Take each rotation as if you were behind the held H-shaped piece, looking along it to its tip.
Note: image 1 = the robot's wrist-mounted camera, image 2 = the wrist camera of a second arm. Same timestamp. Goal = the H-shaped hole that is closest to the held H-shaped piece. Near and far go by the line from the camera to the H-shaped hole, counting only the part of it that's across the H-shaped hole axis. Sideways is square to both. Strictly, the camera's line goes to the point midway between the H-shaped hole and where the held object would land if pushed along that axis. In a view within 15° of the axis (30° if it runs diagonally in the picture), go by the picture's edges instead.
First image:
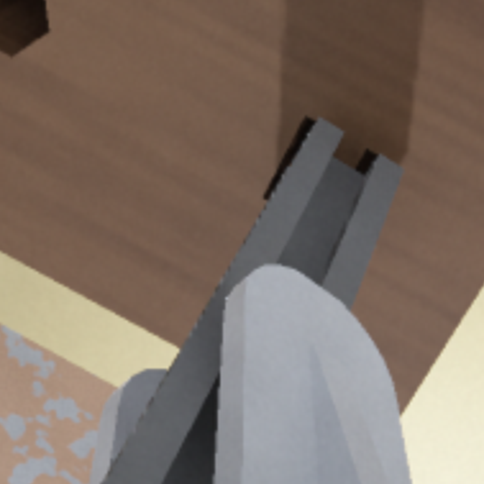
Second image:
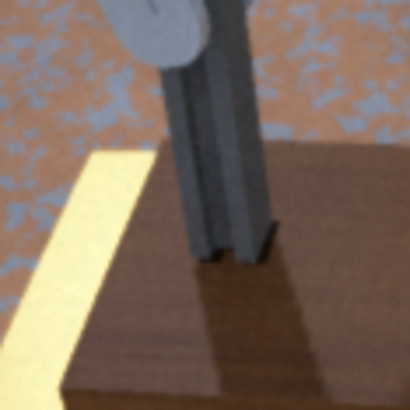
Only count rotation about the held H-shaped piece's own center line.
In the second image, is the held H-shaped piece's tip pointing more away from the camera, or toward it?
away
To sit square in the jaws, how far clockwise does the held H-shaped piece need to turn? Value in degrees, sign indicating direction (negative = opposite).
15.0
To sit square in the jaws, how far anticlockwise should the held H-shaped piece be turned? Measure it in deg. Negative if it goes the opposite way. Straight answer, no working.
-15.0
